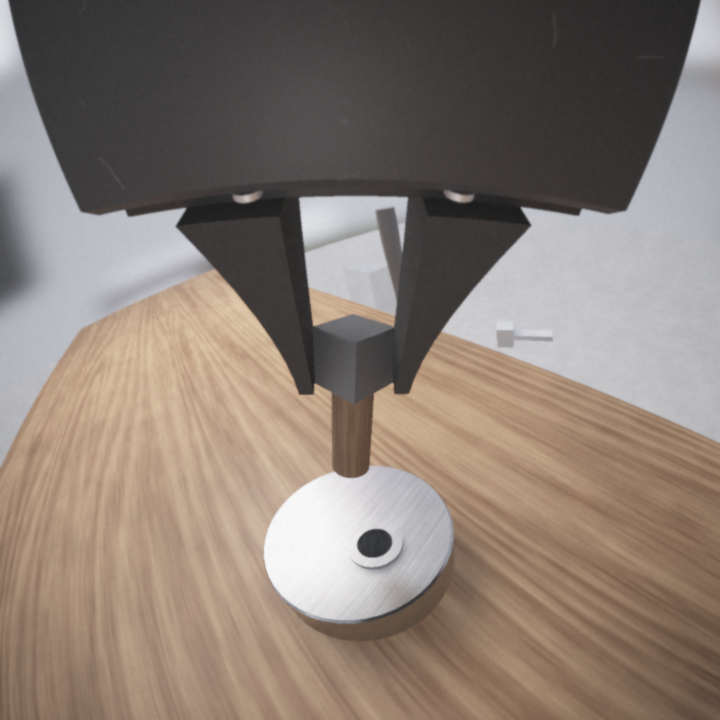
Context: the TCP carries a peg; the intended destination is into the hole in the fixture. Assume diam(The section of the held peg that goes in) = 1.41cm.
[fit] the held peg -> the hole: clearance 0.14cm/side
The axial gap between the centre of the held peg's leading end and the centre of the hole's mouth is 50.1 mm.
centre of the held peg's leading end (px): (350, 465)
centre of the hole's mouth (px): (374, 542)
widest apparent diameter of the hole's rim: 36 px
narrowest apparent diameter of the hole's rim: 29 px
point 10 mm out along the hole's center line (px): (370, 531)
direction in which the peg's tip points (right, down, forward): [-0.03, 0.90, 0.43]
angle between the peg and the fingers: 29°
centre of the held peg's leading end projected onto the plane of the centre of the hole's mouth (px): (374, 537)
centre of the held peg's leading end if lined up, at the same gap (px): (350, 471)
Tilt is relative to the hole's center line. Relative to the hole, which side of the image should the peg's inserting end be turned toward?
Right
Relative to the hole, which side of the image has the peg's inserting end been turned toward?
Left
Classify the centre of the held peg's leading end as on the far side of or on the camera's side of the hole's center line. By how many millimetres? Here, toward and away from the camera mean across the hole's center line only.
far side, 3.0 mm
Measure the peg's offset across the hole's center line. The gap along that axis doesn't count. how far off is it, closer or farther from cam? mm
farther, 3.0 mm
